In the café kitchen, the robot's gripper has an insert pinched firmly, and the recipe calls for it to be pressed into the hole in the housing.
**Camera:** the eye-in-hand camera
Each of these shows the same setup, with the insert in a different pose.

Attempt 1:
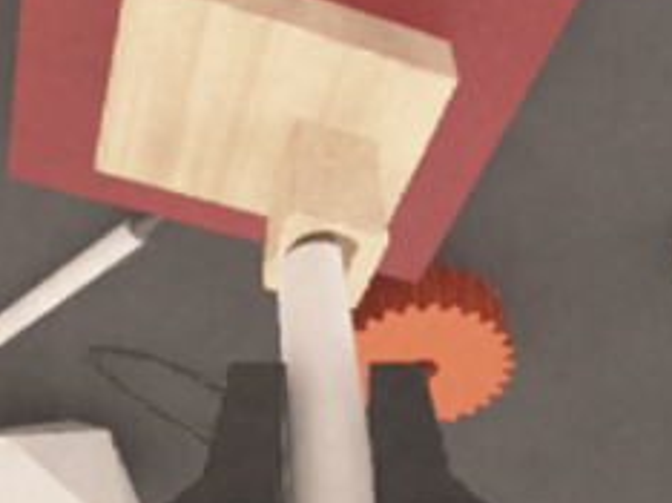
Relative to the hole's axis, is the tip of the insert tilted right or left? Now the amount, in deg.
5° left
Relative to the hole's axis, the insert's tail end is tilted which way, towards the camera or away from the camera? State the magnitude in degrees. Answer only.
0°
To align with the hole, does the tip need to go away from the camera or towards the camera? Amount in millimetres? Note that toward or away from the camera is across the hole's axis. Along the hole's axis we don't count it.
4 mm away
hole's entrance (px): x=324, y=264

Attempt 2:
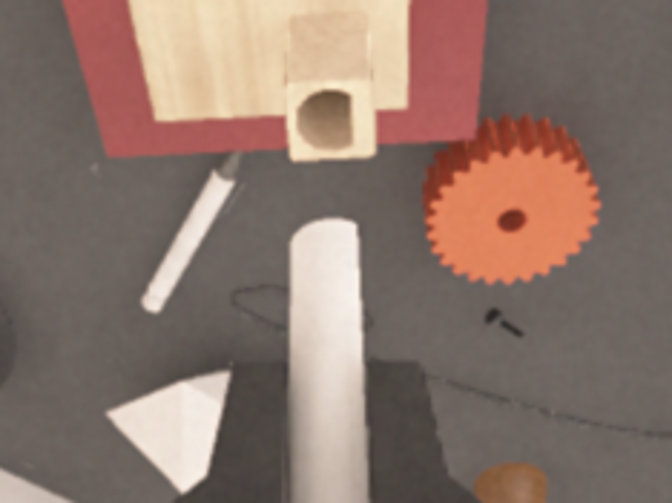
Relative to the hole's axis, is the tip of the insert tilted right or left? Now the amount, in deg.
1° left
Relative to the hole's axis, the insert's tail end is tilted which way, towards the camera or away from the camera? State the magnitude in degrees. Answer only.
12° away
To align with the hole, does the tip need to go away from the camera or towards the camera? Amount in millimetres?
5 mm away
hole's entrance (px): x=330, y=121

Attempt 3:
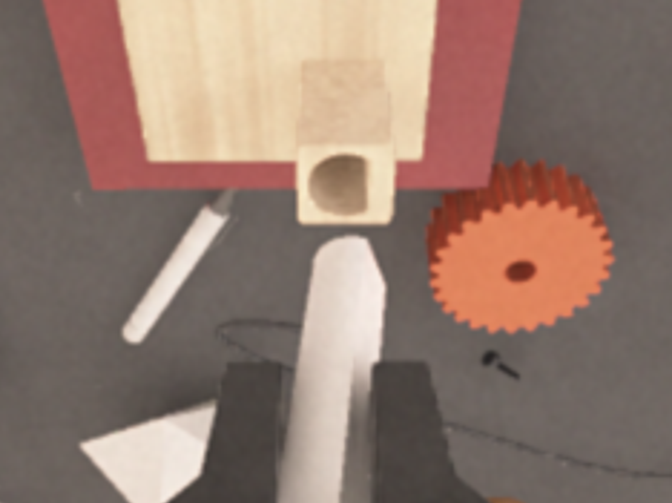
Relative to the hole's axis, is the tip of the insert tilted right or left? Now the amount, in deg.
6° right
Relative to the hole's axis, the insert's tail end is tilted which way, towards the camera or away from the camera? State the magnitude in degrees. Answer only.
0°
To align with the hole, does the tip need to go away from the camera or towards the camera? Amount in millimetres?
1 mm away
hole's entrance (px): x=345, y=187

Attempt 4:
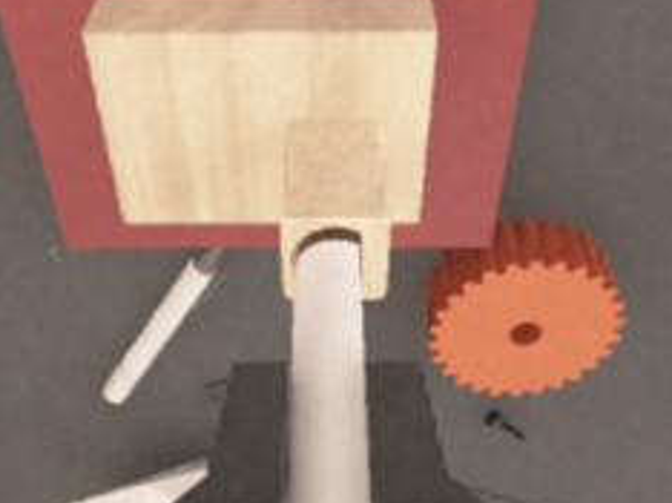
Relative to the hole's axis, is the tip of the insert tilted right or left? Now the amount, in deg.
0°
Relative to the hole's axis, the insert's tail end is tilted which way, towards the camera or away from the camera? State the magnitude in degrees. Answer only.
0°
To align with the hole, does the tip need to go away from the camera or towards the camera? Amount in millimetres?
0 mm
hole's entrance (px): x=334, y=261

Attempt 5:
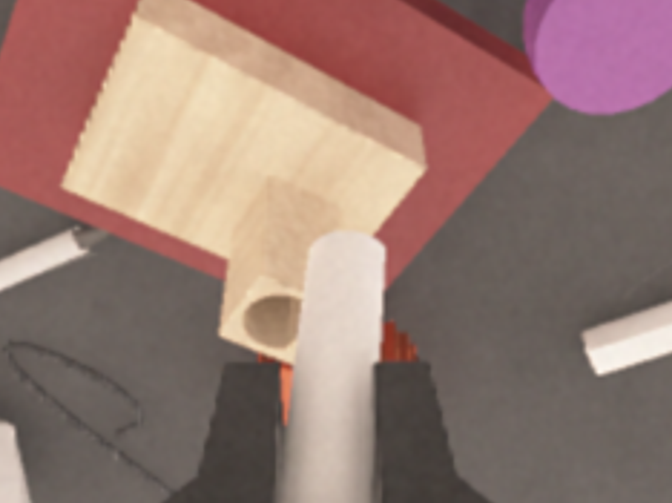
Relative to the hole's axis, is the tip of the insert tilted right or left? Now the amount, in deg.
5° right
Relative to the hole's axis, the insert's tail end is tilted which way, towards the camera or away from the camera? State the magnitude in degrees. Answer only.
6° away
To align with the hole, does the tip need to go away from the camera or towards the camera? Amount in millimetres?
22 mm away
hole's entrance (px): x=281, y=324

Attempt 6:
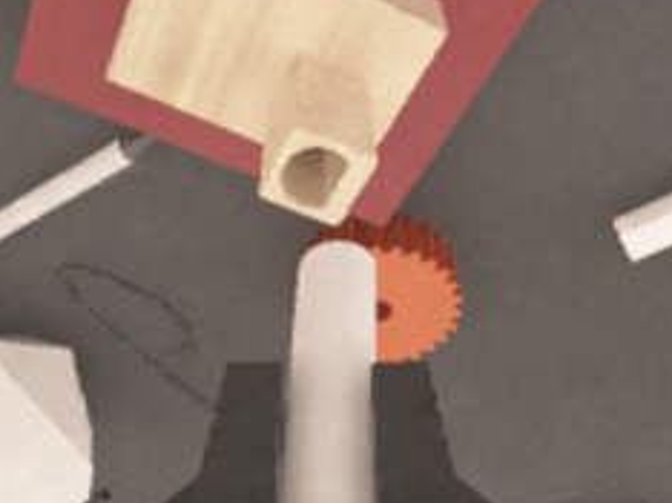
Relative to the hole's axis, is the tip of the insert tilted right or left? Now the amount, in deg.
2° right
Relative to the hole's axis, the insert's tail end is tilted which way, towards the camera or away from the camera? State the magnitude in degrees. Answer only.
0°
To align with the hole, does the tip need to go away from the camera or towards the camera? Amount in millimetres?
3 mm away
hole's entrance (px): x=317, y=179

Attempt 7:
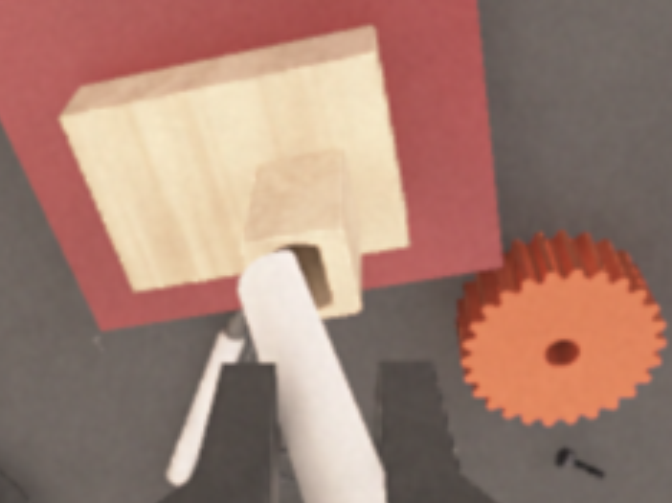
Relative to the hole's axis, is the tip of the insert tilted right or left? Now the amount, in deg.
17° left
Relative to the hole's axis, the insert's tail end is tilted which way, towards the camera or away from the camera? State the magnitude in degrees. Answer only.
2° away
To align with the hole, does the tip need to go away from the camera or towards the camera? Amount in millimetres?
1 mm away
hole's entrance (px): x=301, y=280

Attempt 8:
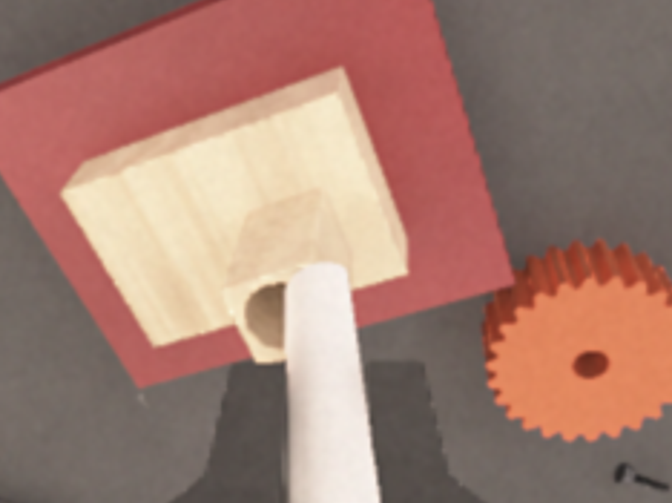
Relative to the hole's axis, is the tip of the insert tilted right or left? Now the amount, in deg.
7° left
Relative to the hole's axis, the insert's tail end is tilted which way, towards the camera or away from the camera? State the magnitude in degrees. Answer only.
1° towards
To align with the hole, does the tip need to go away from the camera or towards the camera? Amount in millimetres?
8 mm away
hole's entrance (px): x=284, y=317
